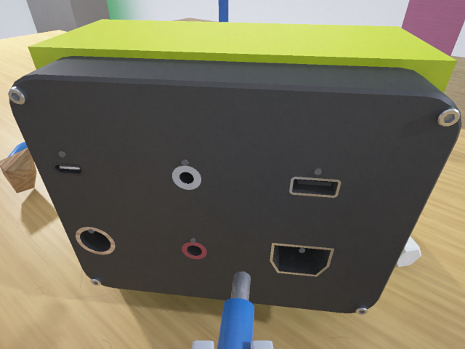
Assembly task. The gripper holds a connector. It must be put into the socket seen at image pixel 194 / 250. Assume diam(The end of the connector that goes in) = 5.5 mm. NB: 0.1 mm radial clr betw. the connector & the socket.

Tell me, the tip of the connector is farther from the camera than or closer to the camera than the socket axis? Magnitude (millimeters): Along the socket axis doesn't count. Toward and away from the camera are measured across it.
Closer, 6.3 mm
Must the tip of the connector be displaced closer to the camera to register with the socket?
No
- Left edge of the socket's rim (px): (186, 249)
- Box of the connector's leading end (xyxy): [236, 271, 248, 278]
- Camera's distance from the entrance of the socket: 11.6 cm
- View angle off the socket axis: 51 degrees
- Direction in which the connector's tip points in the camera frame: [0.12, -0.59, 0.80]
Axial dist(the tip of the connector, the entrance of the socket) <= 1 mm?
No
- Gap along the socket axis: 10.8 mm
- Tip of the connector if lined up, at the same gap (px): (187, 275)
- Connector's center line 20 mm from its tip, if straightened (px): (235, 337)
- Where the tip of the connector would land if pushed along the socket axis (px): (245, 248)
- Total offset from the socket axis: 18.8 mm
